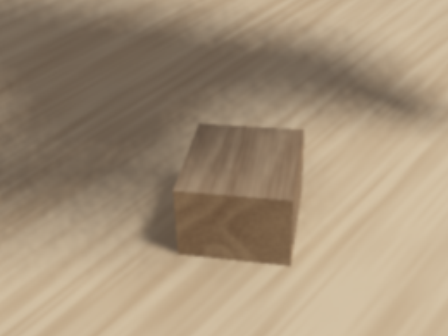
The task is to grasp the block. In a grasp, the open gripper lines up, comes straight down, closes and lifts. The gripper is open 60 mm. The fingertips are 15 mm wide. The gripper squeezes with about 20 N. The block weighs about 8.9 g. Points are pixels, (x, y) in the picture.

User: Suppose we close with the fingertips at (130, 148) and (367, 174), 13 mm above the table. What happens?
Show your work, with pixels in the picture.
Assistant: Way in: clear.
The fingers overlap it by 6 mm from their tips.
Width at the pads: 26 mm
Once gripped, the pads press on it head-on.
Weight: about 8.9 g
Center of mass: (242, 191), 10 mm horizontally from the middle of where it's gripped
The pads can hold that.
Answer: It's held firmly, and lifts cleanly.
